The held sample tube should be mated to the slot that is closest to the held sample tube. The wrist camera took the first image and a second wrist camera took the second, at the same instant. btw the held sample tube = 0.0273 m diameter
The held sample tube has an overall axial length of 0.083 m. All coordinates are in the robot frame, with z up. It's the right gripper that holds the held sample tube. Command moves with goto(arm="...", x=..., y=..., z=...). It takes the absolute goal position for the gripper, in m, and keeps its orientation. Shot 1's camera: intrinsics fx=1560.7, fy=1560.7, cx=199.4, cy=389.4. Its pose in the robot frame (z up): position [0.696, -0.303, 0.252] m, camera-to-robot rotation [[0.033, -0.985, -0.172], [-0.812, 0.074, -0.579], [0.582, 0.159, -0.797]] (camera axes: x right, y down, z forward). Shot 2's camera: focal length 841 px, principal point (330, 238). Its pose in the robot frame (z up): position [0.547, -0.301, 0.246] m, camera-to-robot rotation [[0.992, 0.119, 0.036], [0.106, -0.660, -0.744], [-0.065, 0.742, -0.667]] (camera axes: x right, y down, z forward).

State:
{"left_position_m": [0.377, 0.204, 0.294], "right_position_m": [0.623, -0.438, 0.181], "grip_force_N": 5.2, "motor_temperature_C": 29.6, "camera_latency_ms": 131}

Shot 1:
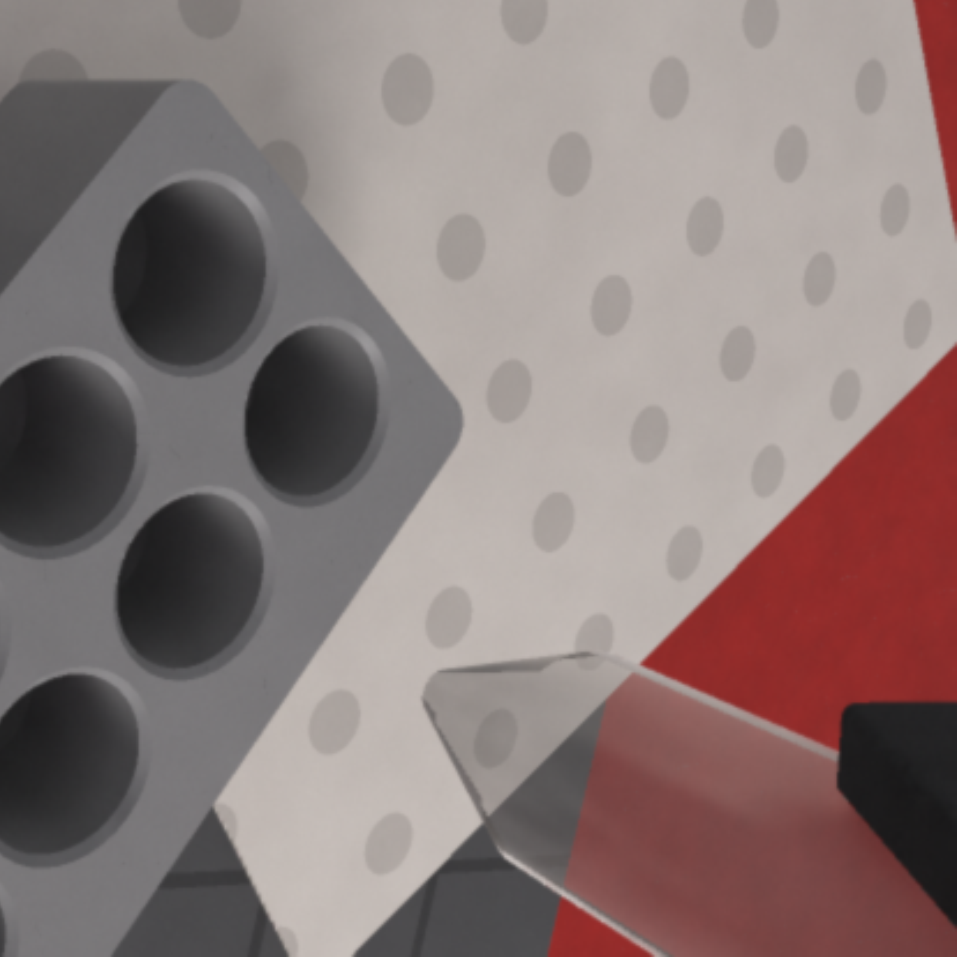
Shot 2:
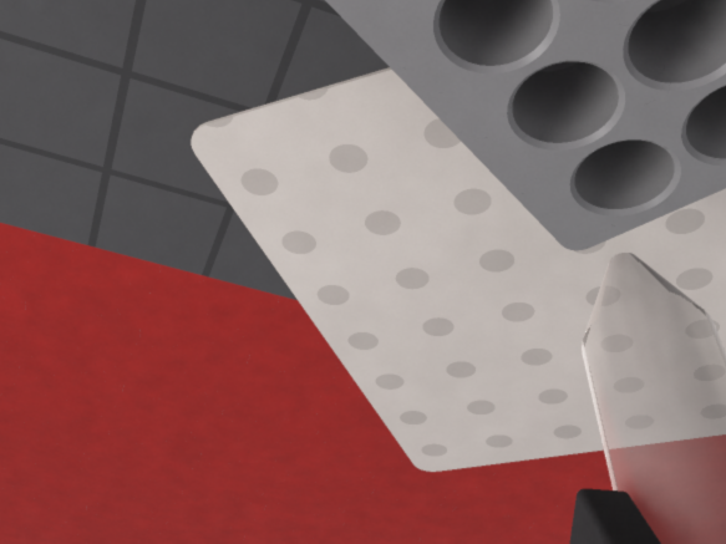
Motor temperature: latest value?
29.6 C

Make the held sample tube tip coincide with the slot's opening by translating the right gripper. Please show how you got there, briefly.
Now at [0.623, -0.438, 0.181]
Move by [-0.004, -0.007, -0.065]
x: 0.623 - 0.004 = 0.619
y: -0.438 - 0.007 = -0.445
z: 0.181 - 0.065 = 0.116
Answer: goto(arm="right", x=0.619, y=-0.445, z=0.116)
